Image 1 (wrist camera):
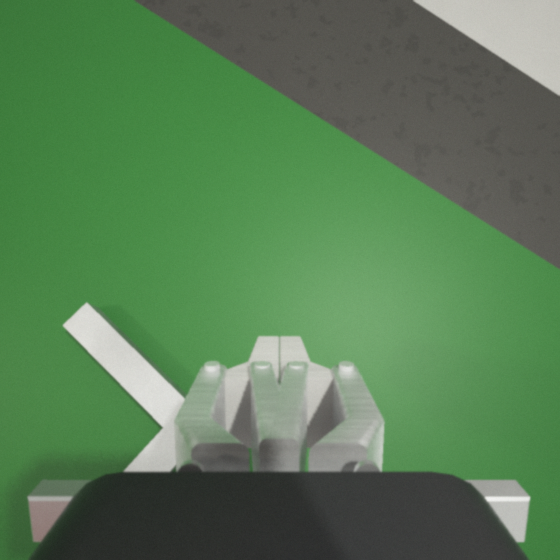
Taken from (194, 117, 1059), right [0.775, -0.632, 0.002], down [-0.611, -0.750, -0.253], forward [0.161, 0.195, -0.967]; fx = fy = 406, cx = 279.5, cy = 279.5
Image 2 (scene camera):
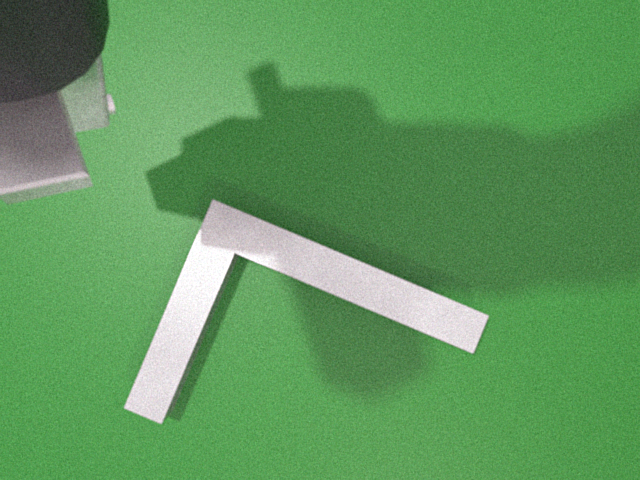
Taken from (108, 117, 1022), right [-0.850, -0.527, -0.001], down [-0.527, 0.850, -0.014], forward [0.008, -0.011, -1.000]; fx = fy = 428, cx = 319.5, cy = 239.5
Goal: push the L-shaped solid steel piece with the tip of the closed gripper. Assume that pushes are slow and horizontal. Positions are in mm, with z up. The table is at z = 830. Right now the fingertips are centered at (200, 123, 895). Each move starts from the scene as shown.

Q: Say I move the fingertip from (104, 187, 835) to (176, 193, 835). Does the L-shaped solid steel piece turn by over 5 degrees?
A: Yes

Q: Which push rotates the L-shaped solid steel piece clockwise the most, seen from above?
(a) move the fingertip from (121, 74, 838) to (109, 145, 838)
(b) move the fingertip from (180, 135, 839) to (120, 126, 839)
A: (b)

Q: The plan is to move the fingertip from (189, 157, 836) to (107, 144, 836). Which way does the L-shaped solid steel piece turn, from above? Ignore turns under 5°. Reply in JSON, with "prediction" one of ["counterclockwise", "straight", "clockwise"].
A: {"prediction": "straight"}
